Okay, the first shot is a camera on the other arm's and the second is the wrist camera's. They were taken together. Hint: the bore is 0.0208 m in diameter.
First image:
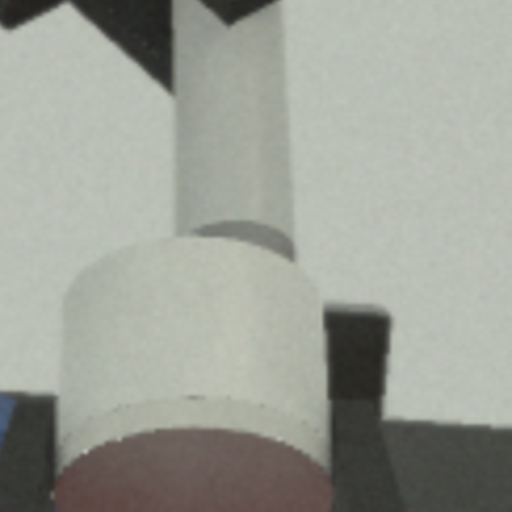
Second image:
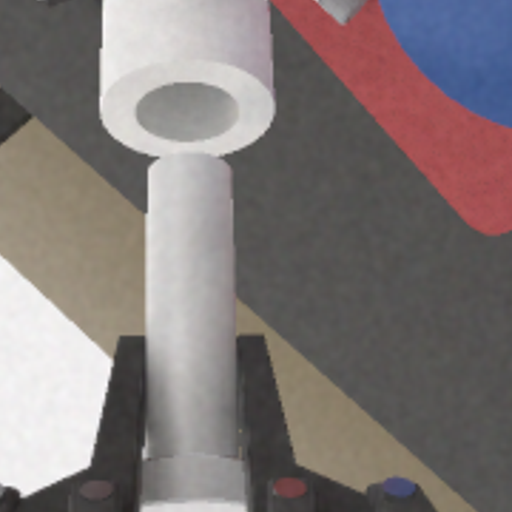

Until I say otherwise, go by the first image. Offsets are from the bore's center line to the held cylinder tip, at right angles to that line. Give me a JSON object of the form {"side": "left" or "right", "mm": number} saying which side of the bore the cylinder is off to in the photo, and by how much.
{"side": "right", "mm": 5.9}
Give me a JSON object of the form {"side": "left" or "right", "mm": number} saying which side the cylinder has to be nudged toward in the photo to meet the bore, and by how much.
{"side": "left", "mm": 5.9}
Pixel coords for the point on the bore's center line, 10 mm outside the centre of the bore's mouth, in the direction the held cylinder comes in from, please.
(191, 257)
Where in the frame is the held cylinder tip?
(235, 258)
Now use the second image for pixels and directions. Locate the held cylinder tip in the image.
(189, 174)
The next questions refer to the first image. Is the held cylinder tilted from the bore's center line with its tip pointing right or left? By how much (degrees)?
0°
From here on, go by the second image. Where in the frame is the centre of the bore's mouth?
(187, 113)
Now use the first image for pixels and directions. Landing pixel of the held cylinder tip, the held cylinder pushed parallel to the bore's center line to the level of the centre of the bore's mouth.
(236, 320)
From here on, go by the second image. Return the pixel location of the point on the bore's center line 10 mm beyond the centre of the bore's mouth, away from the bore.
(187, 156)
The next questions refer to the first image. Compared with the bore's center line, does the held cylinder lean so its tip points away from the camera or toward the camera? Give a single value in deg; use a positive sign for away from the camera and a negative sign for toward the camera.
0
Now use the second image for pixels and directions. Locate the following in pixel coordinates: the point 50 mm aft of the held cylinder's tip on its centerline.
(192, 414)
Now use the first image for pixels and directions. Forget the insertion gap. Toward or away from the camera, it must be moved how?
Toward the camera
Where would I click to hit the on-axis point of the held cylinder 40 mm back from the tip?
(229, 46)
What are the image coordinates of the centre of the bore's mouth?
(192, 316)
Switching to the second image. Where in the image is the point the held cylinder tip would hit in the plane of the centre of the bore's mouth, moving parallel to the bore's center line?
(189, 130)
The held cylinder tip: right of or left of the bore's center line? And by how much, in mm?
right, 0.3 mm
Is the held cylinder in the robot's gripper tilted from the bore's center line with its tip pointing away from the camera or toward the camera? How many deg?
0°
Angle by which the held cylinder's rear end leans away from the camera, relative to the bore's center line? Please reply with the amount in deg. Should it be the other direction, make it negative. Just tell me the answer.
0
